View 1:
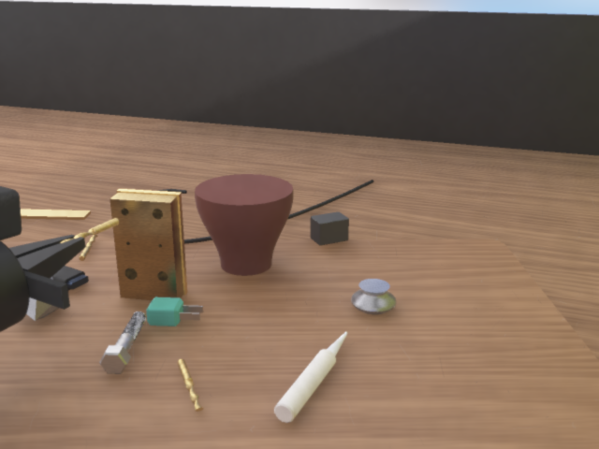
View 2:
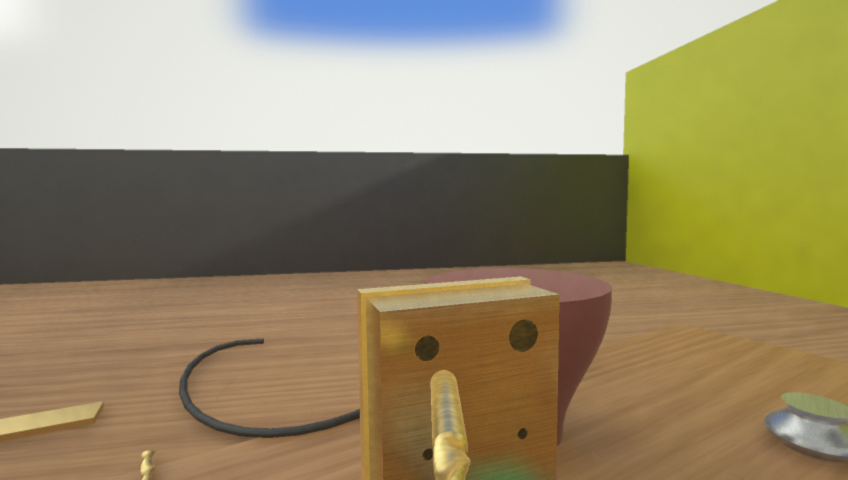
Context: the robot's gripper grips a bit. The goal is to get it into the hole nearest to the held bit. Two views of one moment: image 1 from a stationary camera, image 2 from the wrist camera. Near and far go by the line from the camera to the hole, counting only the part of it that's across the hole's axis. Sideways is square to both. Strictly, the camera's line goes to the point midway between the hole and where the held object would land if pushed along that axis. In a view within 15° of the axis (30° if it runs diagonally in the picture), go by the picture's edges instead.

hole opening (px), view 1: (124, 211)
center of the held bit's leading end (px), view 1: (116, 221)
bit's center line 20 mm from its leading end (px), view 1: (99, 228)
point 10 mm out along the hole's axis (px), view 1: (120, 215)
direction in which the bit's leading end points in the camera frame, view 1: [0.49, -0.32, 0.82]
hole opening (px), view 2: (427, 348)
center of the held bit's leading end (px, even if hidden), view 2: (443, 381)
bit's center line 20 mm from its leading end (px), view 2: (448, 426)
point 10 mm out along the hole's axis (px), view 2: (441, 361)
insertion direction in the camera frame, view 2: [-0.33, -0.08, 0.94]
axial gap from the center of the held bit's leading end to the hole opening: 14.5 mm
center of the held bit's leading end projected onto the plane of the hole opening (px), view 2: (423, 360)
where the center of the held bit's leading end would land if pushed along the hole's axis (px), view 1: (123, 215)

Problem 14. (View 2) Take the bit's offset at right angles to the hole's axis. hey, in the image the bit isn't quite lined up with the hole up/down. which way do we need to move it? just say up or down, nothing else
up

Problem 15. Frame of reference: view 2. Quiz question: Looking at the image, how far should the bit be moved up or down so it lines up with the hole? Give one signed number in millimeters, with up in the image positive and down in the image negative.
+3.2 mm

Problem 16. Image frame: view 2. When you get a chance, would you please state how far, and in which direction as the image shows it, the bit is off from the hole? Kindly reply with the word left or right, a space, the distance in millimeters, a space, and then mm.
left 1.2 mm

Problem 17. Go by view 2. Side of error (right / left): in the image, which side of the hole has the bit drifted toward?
Left

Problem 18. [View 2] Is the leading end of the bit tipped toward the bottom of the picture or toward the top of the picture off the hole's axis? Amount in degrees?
0°

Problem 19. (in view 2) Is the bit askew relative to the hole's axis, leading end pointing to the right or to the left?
right
